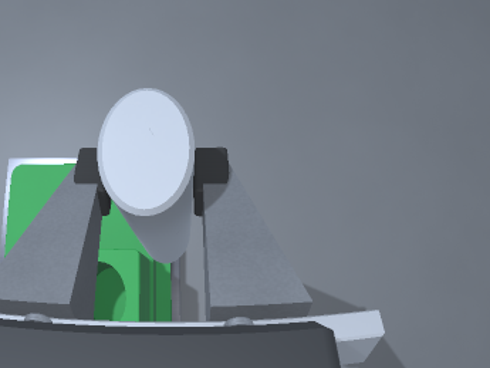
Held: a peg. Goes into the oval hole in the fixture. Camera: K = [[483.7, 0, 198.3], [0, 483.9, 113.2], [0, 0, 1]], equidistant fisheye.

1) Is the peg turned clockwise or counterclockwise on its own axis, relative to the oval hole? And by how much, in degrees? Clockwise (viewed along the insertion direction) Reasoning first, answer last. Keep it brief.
Across its tip, its midline runs from [144, 230] to [187, 230]
Matched to the oval hole, that would run from [144, 230] to [187, 230]
So it's rolled about 0°
Answer: 0 deg
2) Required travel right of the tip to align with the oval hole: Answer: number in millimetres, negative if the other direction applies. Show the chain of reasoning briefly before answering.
Tip at [165, 230], oval hole at [98, 297]
Gap along the axis ≈ 10.2 mm
Pushed straight in, it lands at [168, 233]
Its miss has a component of 68.2 px right
Scale that way ≈ 2.22 px/mm
Offset = 68.2 / 2.22 = 30.7 mm
Answer: -30.7
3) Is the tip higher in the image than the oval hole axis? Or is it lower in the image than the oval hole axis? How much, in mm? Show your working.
Tip at [165, 230], oval hole at [98, 297]
Gap along the axis ≈ 10.2 mm
Pushed straight in, it lands at [168, 233]
Its miss has a component of 65.8 px up in the image
Scale that way ≈ 2.21 px/mm
Offset = 65.8 / 2.21 = 29.8 mm
Answer: Higher, 29.8 mm
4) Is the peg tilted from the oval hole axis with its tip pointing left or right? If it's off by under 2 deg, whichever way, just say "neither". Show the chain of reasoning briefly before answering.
Tip at [165, 230]
50 mm back along its center line: [159, 206]
If it were straight, that would be at [150, 206]
The difference has a component of 9.3 px right
At about 3.03 px/mm, that's 9.3 / 3.03 = 3.1 mm
Its back end leans asin(3.1 / 50) = 4° that way, so its tip points left
Answer: Left
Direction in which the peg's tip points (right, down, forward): [-0.03, 0.39, 0.92]
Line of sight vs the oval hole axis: 14 deg
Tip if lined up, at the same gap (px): [92, 297]
